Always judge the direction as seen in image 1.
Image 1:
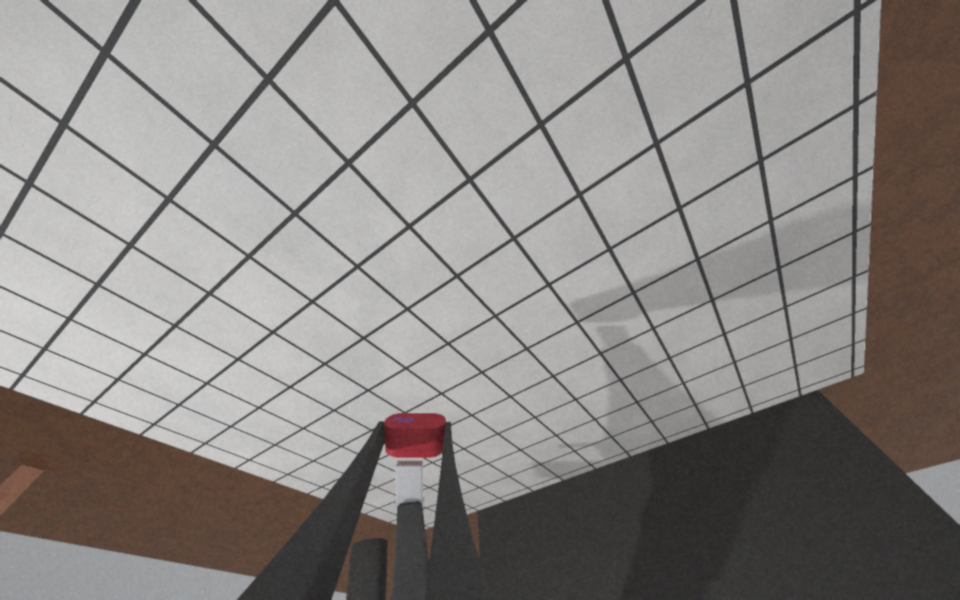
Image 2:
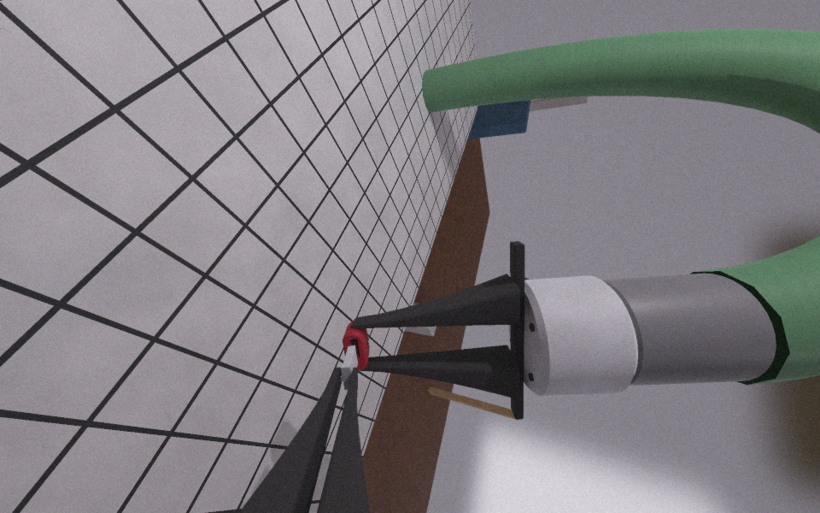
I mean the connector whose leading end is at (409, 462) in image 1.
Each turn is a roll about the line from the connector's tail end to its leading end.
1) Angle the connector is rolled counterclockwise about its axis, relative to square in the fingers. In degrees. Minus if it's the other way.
-7.6
